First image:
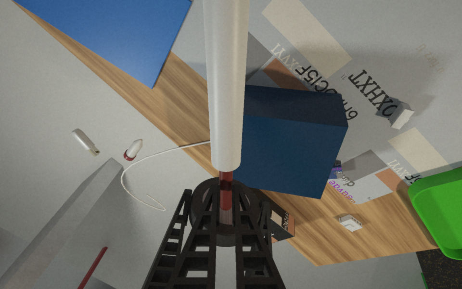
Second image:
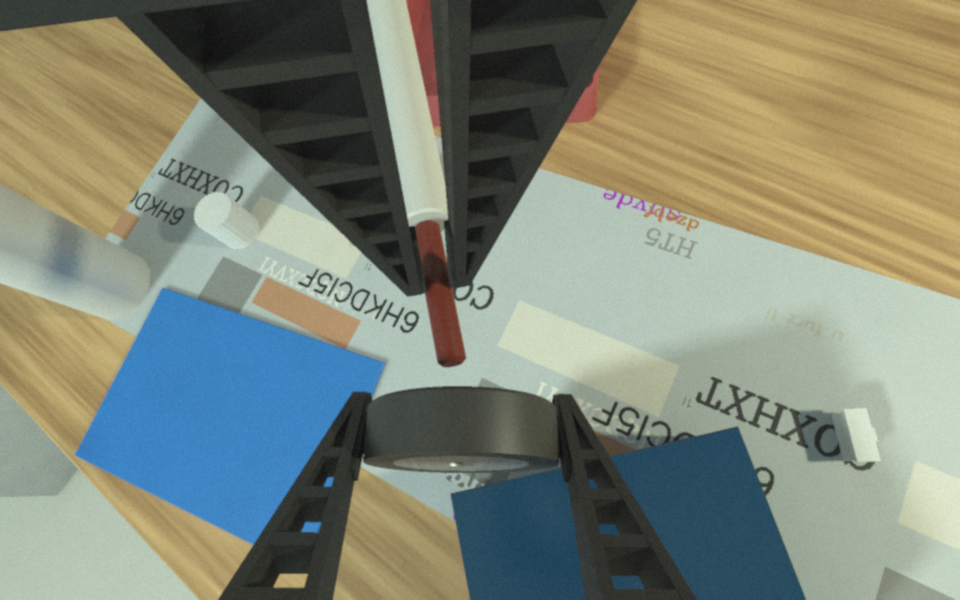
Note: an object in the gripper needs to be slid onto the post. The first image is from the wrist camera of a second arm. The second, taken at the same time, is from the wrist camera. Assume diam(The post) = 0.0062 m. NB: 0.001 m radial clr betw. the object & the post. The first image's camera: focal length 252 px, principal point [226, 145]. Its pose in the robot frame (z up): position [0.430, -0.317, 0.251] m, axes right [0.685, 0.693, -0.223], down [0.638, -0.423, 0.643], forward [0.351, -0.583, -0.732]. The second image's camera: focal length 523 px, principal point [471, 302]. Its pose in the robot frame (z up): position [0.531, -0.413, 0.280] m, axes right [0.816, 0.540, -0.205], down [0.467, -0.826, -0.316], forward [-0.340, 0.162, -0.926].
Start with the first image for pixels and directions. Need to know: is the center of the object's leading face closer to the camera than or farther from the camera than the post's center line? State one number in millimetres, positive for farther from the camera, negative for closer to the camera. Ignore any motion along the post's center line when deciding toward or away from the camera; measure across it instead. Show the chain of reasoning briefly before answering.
The first image: leading end at [226, 202], post at [225, 206]
The second image: leading end at [462, 407], post at [452, 364]
Let g be the gap along the axis, d the offset away from the first image's camera, and s the offset to the right in the first image
s ≈ 0.5 mm
In the first image it looks -2.1 mm out along the axis: 0.56 g - 0.83 d = -2.1
In the second image it looks 9.6 mm out along the axis: 0.97 g + 0.23 d + 0.01 s = 9.6
Solving: g = 8.0 mm, d = 7.9 mm
=> 7.9
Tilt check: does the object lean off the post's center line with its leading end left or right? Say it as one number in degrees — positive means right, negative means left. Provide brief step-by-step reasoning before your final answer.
Leading end at [226, 202]
10 mm back along its center line: [223, 213]
If it were straight, that would be at [226, 212]
The difference has a component of 3.4 px left
At about 1.68 px/mm, that's 3.4 / 1.68 = 2.0 mm
Its rear end leans asin(2.0 / 10) = 12° that way, so its leading end points right
=> 12
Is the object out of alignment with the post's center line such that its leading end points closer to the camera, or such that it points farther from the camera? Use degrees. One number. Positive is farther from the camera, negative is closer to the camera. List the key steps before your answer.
Leading end at [226, 202]
10 mm back along its center line: [223, 213]
If it were straight, that would be at [226, 212]
The difference has a component of 0.7 px closer to the camera
At about 1.47 px/mm, that's 0.7 / 1.47 = 0.5 mm
Its rear end leans asin(0.5 / 10) = 3° that way, so its leading end points farther from the camera
=> 3
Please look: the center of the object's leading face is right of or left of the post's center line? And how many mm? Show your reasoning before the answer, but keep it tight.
Leading end at [226, 202], post at [225, 206]
Gap along the axis ≈ 8.0 mm
Pushed straight on, it lands at [226, 194]
Its miss has a component of 0.8 px right
Scale that way ≈ 1.87 px/mm
Offset = 0.8 / 1.87 = 0.4 mm
=> Right, 0.4 mm
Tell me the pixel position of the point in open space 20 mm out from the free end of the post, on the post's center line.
[225, 226]
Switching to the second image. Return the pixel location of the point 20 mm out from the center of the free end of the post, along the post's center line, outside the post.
[471, 462]
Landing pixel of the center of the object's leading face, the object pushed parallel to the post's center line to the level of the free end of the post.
[455, 372]
